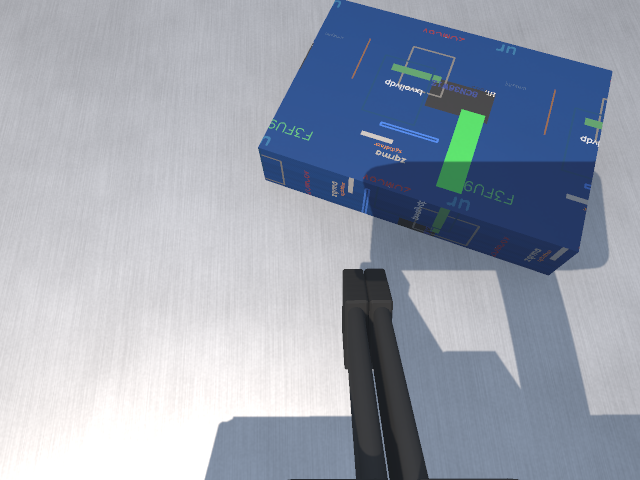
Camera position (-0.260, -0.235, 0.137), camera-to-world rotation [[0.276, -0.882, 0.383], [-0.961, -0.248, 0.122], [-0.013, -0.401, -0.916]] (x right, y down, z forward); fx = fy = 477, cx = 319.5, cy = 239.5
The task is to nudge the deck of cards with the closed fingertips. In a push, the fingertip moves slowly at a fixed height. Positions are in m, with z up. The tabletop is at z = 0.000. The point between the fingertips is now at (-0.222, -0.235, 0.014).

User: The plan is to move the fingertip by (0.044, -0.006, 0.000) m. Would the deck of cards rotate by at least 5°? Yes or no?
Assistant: No
